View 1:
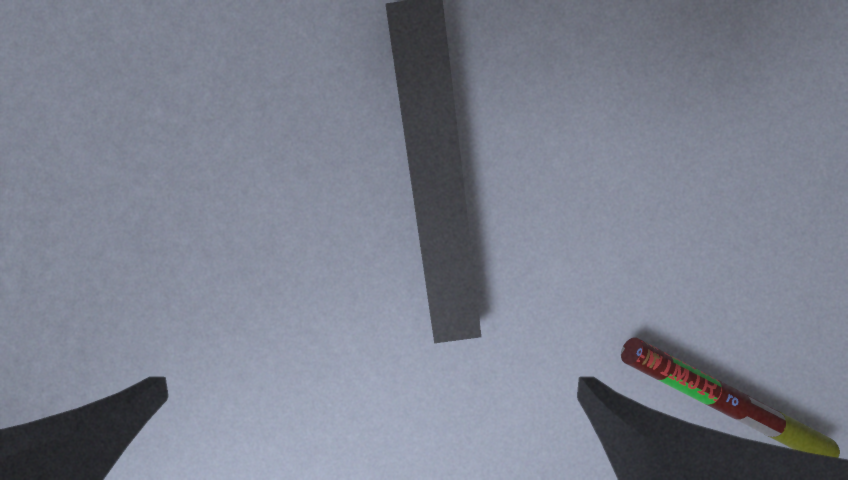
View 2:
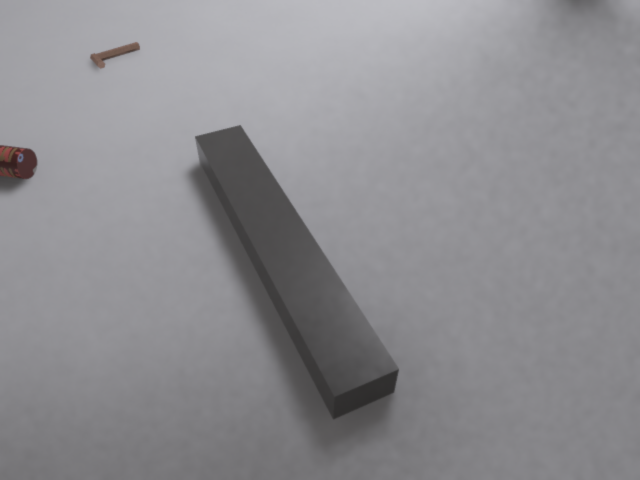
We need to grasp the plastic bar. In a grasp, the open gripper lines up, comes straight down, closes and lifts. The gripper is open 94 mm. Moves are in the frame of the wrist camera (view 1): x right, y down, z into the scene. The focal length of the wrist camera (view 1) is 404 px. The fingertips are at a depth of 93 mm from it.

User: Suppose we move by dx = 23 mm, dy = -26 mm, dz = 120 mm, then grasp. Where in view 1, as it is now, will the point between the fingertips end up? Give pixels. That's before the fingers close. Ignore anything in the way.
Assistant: (445, 254)

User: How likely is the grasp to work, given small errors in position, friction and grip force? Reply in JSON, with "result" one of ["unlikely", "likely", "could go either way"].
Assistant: {"result": "likely"}

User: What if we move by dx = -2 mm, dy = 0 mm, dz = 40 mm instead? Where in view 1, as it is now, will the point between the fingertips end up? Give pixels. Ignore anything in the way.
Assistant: (382, 342)

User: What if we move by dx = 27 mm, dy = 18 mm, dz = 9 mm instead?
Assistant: (484, 444)
